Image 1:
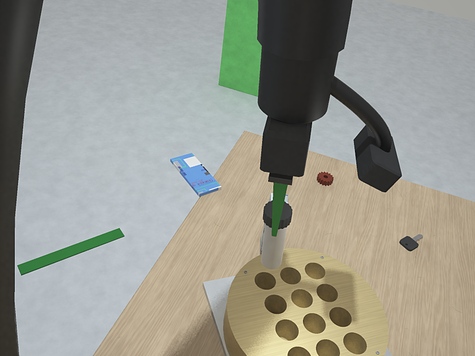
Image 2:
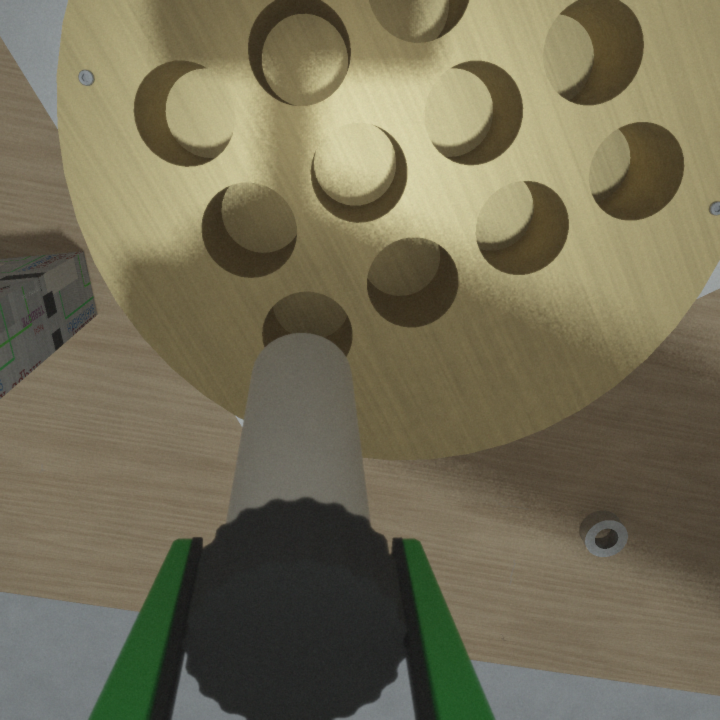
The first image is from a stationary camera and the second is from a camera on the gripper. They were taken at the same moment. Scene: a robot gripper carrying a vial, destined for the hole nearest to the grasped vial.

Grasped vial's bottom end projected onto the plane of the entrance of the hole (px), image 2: [307, 332]
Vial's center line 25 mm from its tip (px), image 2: [300, 427]
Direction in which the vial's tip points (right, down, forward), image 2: [-0.06, -0.41, 0.91]
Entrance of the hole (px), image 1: [265, 280]
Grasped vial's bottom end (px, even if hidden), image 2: [302, 377]
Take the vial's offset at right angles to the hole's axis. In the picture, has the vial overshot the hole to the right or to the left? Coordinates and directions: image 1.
It has overshot to the right.
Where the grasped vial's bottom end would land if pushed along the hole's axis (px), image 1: [266, 280]
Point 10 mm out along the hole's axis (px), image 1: [266, 275]
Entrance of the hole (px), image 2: [307, 335]
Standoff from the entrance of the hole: 37.4 mm
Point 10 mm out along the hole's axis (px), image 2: [306, 346]
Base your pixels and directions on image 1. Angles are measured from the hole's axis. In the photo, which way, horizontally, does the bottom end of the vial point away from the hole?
Right
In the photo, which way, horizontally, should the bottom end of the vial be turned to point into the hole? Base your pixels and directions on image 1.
Left
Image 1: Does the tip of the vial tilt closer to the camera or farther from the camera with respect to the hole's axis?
Farther
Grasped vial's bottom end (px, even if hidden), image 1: [271, 261]
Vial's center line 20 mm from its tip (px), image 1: [272, 250]
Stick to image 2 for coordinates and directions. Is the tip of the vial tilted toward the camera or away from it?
toward
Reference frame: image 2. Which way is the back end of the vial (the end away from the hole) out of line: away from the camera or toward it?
Away from the camera
